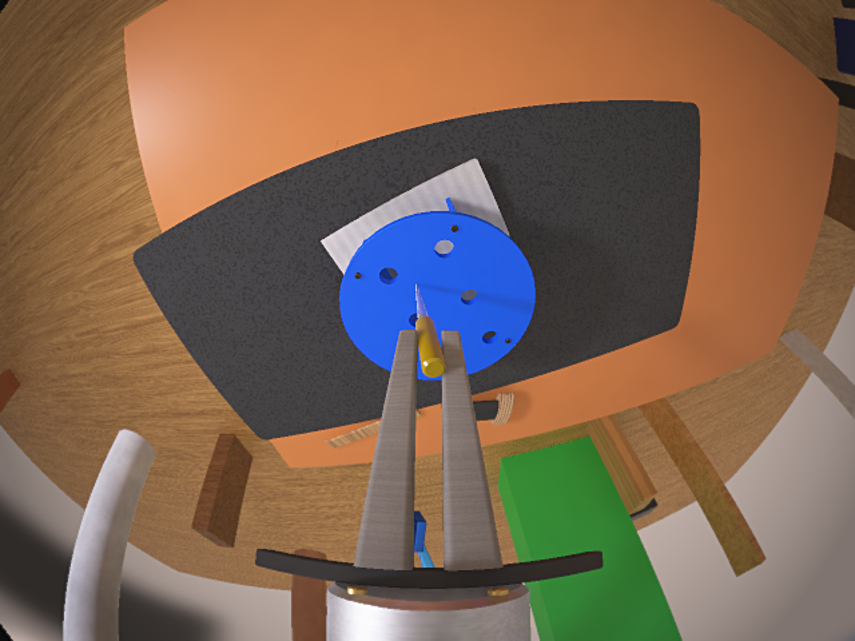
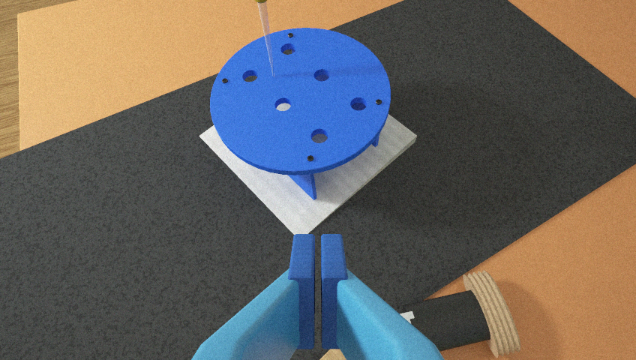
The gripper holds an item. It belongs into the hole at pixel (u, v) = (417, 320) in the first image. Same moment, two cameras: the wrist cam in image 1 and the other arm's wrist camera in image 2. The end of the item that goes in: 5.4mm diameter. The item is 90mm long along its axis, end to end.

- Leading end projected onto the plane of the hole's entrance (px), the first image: (416, 284)
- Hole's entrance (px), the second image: (283, 104)
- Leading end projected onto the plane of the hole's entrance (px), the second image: (273, 76)

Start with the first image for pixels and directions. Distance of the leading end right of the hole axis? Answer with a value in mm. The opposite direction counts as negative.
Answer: -0.4
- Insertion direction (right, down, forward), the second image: [0.05, 0.46, 0.89]

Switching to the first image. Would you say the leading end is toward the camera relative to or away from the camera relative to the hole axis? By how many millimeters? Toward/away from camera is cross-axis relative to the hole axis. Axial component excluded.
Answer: Toward, 25.9 mm

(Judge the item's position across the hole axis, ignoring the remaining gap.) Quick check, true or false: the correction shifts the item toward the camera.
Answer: False
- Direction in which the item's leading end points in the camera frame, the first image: [-0.14, -0.41, 0.90]
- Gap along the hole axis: 0.3 mm
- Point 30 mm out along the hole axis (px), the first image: (418, 351)
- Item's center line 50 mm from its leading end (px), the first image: (423, 320)
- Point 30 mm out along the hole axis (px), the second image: (276, 72)
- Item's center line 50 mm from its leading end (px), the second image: (262, 6)
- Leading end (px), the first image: (416, 284)
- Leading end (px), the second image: (273, 76)

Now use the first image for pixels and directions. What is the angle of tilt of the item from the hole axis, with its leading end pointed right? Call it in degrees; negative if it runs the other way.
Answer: -4

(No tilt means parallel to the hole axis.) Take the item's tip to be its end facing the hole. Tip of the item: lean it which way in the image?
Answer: Right

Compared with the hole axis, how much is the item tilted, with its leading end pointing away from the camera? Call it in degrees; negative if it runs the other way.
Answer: 11
